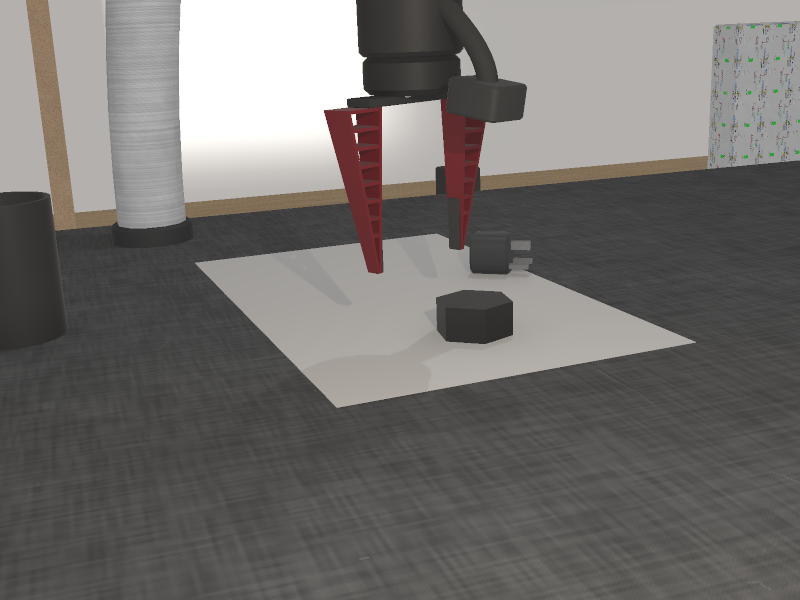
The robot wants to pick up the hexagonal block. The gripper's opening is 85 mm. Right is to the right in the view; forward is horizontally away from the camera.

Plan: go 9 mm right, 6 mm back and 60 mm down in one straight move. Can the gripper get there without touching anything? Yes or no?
No
